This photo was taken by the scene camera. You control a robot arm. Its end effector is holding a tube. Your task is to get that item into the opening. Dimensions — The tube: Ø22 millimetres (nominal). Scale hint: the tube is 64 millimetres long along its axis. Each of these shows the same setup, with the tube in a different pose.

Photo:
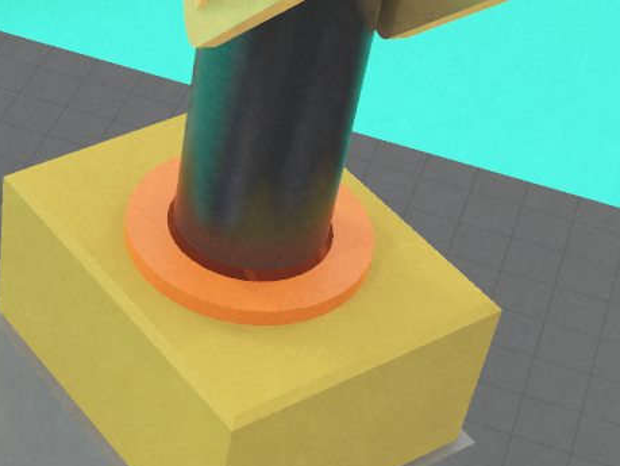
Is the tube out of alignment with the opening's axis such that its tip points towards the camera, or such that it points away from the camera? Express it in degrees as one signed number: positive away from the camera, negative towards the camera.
0
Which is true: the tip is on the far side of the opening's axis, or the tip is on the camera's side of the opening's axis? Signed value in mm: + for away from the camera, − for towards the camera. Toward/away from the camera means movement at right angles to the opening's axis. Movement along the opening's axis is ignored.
0.0
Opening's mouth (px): (250, 224)

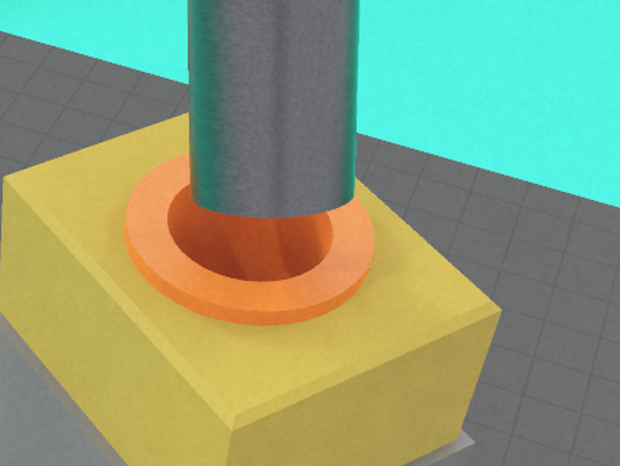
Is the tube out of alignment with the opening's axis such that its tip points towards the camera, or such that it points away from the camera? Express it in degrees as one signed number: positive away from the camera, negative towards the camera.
-22
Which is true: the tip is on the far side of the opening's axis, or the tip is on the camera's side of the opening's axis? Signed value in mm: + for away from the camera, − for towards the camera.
-5.2
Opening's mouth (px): (250, 224)

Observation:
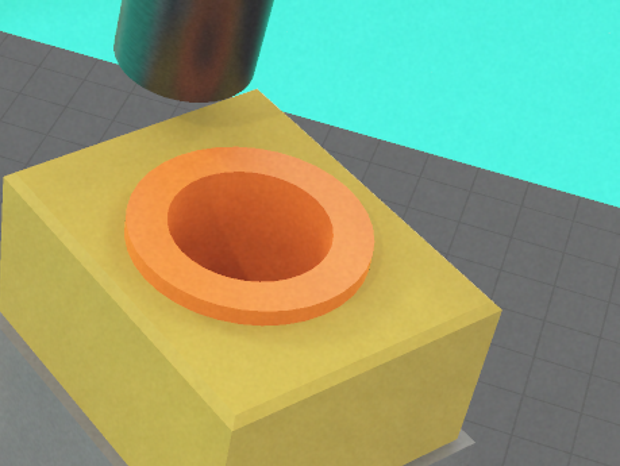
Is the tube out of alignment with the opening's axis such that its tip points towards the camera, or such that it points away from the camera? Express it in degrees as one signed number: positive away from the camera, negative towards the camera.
2
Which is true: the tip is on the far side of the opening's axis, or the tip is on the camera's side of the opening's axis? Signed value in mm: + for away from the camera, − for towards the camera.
31.5
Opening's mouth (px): (250, 224)

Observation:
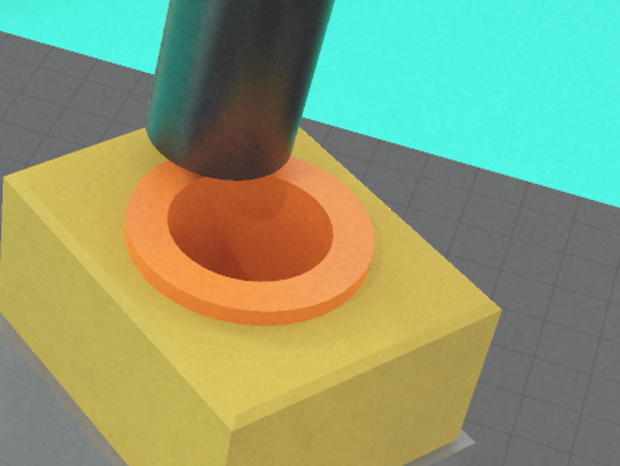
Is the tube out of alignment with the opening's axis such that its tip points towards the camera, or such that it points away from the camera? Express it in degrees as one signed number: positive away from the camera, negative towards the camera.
-2
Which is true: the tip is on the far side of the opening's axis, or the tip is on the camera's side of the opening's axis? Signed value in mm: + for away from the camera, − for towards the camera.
15.6
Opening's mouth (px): (250, 224)

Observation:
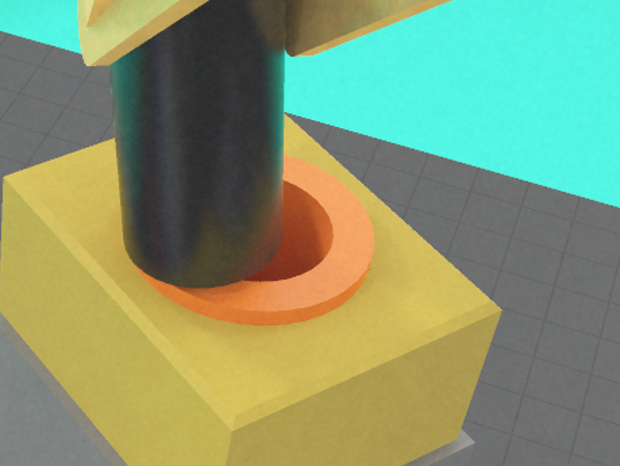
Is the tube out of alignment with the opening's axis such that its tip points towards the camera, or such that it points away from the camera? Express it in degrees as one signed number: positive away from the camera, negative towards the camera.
2
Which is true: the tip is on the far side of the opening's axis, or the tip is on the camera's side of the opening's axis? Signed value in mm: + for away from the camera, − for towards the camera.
-5.4
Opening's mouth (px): (250, 224)

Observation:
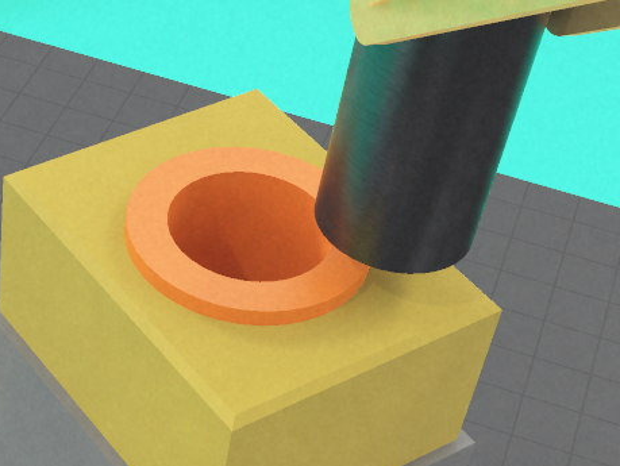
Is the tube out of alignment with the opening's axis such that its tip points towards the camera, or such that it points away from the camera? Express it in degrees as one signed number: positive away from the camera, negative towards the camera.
-2
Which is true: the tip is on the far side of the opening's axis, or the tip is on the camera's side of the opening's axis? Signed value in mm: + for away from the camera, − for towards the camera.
-0.8
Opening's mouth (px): (250, 224)

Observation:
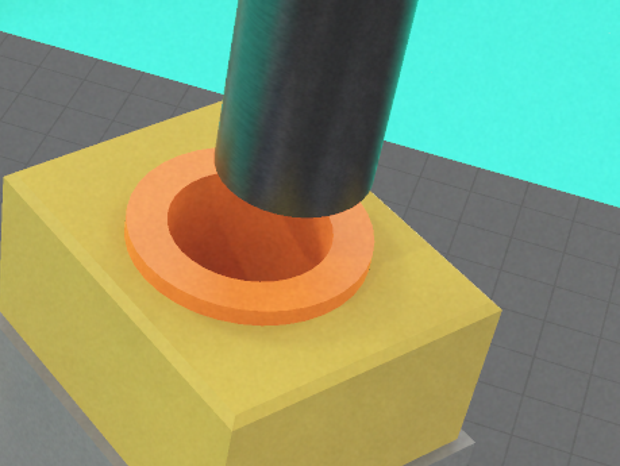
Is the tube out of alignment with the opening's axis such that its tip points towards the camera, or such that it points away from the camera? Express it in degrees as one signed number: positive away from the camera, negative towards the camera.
0
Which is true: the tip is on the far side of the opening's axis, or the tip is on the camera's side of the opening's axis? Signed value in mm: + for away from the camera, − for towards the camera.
1.2
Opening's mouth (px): (250, 224)

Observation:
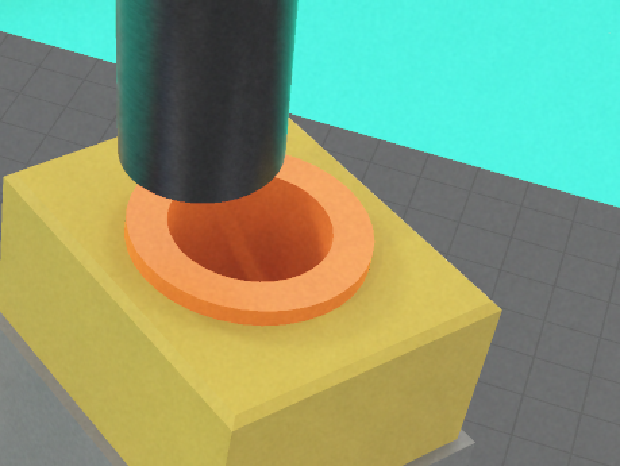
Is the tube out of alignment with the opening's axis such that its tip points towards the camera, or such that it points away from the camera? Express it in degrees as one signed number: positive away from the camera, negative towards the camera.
1
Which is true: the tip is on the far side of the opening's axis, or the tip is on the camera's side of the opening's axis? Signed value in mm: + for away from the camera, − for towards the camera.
-6.8
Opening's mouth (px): (250, 224)
